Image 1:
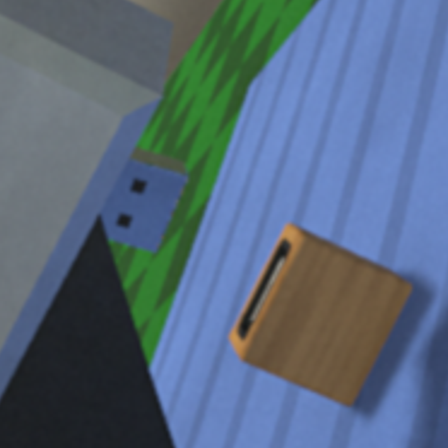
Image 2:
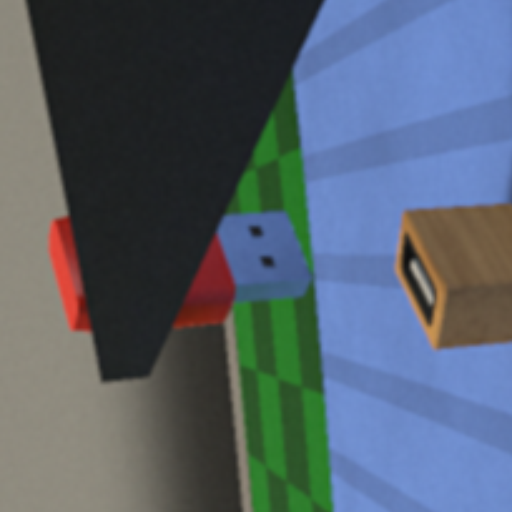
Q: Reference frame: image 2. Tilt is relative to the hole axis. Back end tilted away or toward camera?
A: toward

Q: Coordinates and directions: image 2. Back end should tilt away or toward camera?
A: away

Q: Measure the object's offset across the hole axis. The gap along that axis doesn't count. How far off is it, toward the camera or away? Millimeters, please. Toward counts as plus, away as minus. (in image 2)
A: -2.3 mm

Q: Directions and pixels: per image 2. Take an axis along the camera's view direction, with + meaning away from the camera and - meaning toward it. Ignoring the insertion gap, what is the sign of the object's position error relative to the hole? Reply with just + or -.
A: +

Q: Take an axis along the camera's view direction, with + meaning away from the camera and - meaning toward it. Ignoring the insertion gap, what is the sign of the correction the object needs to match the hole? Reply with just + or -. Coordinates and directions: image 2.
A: -

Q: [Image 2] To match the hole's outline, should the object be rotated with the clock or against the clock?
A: against

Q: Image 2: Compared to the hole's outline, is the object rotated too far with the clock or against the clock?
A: with

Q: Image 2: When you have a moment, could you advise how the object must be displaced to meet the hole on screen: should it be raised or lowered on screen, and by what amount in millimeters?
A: Lowered, 5.0 mm

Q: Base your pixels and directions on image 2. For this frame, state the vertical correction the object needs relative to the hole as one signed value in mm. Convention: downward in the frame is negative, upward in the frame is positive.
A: -5.0 mm
